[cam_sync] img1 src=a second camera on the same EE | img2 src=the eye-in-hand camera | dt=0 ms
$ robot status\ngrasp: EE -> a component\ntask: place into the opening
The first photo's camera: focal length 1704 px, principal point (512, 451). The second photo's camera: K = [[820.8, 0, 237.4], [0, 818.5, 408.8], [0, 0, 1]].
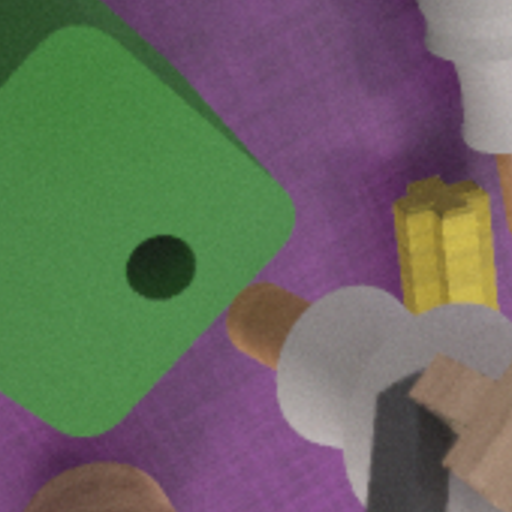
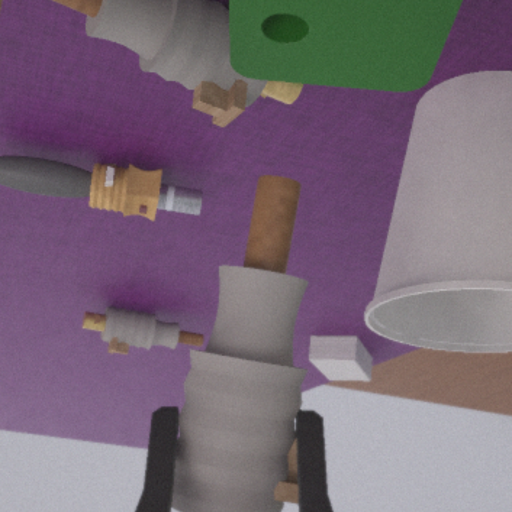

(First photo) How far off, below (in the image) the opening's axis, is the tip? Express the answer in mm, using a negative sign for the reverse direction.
-5
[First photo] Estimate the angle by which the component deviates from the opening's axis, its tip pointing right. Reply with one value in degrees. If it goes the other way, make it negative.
-14
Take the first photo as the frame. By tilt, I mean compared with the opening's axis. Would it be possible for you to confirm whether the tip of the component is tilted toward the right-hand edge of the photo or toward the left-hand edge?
It is tilted toward the left-hand edge.
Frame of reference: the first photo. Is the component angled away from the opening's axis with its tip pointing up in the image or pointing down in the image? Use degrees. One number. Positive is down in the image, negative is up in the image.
5
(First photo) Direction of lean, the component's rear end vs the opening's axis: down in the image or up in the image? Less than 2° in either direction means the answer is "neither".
up
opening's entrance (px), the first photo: (161, 268)
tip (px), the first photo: (257, 317)
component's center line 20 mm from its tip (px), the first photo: (370, 378)
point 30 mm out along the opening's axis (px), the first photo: (244, 391)
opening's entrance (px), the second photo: (285, 29)
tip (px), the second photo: (280, 180)
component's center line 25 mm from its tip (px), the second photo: (255, 324)
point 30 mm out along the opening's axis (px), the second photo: (269, 193)
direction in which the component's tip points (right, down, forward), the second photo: [0.17, -0.98, -0.08]
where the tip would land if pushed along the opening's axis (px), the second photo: (292, 50)
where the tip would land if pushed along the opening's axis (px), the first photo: (186, 222)
